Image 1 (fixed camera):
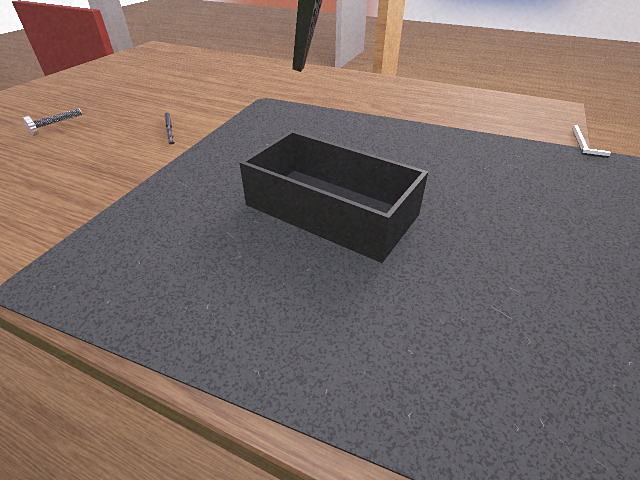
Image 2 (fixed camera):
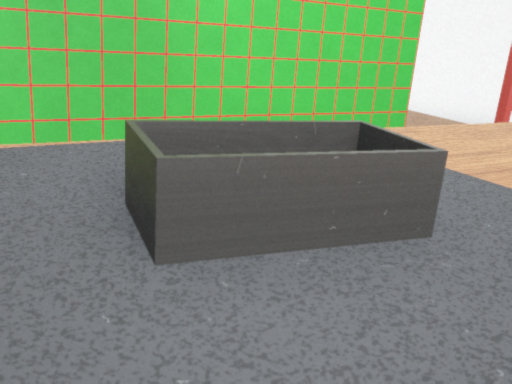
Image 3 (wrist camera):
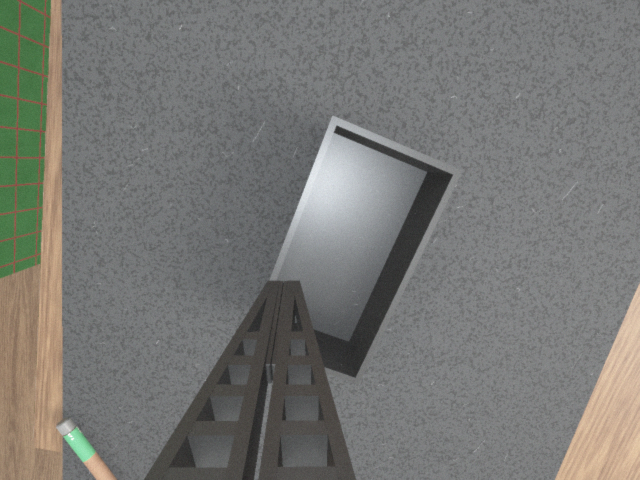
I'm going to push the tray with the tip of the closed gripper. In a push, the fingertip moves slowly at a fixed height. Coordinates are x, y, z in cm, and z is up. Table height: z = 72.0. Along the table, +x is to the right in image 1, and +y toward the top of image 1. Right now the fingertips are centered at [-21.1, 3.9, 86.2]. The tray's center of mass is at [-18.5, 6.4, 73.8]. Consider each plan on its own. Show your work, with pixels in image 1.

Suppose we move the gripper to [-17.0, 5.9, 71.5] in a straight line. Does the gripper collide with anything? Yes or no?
Path of the gripper's tip: [298, 68] to [345, 217]
Height above the table: 14.2 cm to -0.5 cm
After 14.5 cm, a finger hits the tray at [346, 211].
Answer: Yes

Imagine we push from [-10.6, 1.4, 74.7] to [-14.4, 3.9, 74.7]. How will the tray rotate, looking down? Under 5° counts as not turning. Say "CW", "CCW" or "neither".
Center of mass: [331, 194]
Path: [424, 218] to [376, 201]
Looking along the push, its line passes 0.1 cm right of the center of mass.
That leaves almost no lever to turn it.
Answer: neither
